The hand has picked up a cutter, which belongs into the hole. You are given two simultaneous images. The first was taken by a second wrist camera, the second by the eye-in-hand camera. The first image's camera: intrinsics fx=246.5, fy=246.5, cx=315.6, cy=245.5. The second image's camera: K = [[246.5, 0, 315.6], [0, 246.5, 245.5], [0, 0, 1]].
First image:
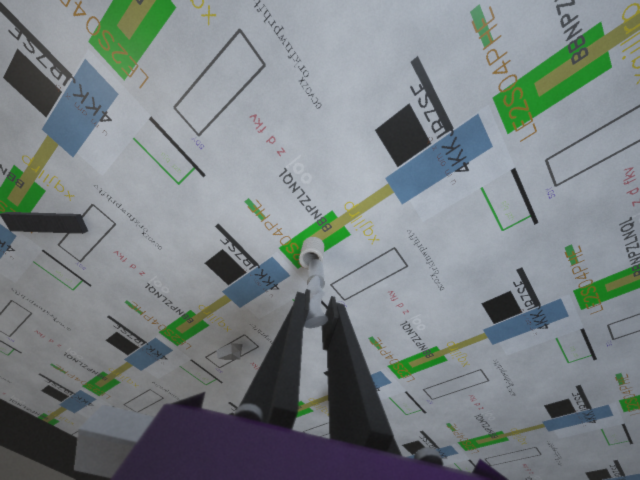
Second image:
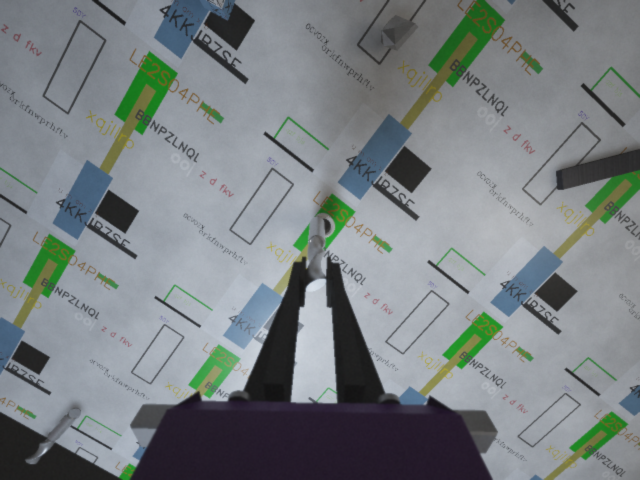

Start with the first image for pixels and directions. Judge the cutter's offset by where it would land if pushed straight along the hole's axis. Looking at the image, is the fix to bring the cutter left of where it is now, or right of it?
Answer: The fix is to bring it left.
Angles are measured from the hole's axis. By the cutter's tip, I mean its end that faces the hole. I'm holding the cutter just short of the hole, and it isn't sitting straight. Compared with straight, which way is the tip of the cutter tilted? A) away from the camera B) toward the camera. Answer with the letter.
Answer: A
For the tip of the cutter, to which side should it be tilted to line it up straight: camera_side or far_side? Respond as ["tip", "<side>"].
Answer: ["tip", "camera_side"]
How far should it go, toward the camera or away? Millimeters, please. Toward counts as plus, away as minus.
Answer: +3.6 mm
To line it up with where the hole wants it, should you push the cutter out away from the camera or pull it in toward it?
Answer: Pull in
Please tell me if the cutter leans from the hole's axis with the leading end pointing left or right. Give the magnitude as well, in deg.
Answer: left, 2 deg
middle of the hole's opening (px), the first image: x=311, y=260
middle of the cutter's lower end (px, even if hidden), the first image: x=315, y=265
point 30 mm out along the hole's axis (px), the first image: x=307, y=282
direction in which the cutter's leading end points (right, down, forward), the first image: [0.00, -0.22, 0.98]
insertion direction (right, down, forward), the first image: [0.07, -0.46, 0.89]
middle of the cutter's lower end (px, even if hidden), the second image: x=317, y=223
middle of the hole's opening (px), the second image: x=323, y=226
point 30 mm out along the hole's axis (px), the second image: x=324, y=231
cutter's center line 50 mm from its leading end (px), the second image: x=316, y=251
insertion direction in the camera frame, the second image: [0.01, -0.19, 0.98]
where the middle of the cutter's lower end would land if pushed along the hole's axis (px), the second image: x=317, y=222
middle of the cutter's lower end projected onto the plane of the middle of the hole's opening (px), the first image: x=316, y=264
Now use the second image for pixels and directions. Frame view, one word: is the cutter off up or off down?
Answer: up
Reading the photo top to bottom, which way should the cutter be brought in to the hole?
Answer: Toward the bottom
